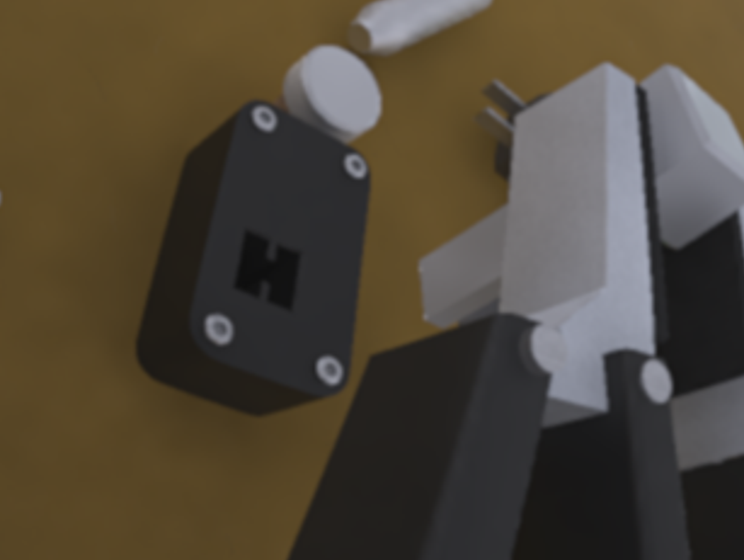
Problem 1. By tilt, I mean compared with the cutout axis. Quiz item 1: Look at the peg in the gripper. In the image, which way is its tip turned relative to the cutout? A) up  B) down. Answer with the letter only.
B

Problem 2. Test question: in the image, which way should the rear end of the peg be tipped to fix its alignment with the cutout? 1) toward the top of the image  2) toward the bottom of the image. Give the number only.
2

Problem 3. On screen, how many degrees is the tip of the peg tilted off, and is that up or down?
5°, down

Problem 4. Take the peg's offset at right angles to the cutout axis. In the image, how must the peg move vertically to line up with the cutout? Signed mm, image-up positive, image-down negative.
+18.7 mm

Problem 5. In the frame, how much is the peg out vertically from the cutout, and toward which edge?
18.7 mm, toward the bottom edge

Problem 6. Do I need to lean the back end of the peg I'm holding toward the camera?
Yes.

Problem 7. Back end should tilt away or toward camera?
toward

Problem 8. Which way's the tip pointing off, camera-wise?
Toward the camera.

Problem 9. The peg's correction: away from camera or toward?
Away from the camera.

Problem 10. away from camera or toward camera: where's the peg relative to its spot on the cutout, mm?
toward camera, 4.0 mm

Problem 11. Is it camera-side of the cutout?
Yes.
